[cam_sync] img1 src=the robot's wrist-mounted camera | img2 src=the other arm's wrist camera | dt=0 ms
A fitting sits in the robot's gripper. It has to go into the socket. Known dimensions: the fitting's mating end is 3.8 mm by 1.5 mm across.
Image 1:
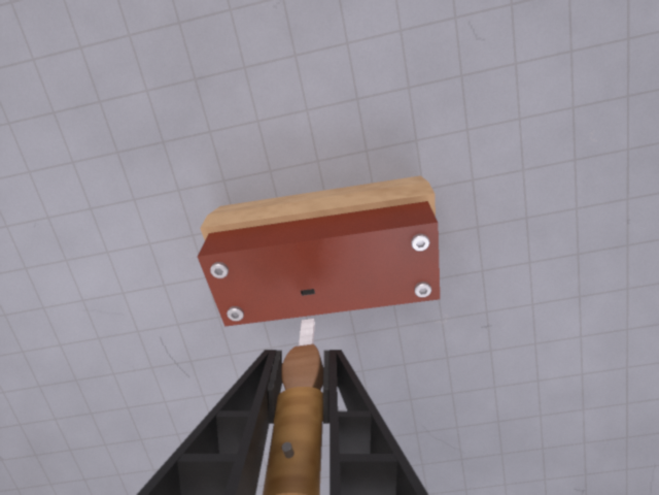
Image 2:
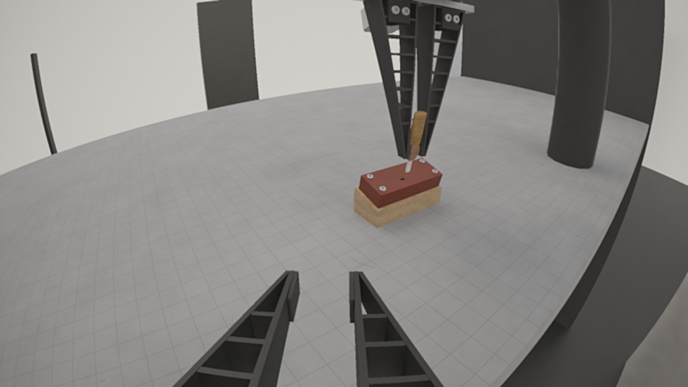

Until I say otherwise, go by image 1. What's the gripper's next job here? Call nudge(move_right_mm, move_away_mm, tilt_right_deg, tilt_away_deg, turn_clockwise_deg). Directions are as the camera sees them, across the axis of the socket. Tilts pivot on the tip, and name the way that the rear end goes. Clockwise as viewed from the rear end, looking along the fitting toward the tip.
nudge(-0.7, -3.0, 1, 1, 2)
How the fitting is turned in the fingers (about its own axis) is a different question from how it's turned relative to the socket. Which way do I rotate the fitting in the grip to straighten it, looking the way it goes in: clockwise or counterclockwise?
clockwise
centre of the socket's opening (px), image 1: (307, 292)
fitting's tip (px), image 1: (308, 321)
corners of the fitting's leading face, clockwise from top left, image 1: (301, 320), (314, 318), (315, 322), (302, 323)
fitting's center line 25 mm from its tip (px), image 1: (301, 387)
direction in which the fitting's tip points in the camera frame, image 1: [0.02, -0.51, 0.86]
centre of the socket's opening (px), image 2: (402, 179)
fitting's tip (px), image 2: (407, 171)
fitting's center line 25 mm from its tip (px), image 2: (413, 145)
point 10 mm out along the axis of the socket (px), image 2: (405, 169)
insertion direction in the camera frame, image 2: [-0.11, 0.77, 0.63]
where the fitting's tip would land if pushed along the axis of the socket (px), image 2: (404, 181)
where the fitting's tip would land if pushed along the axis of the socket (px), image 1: (309, 299)
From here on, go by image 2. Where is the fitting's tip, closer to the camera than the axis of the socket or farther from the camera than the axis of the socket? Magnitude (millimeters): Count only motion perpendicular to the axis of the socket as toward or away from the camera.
2.0 mm closer
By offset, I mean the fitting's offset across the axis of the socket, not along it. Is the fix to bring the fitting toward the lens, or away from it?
Away from the lens, 2.0 mm.
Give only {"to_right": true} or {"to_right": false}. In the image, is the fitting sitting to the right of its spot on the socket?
{"to_right": true}
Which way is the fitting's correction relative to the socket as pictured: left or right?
Left
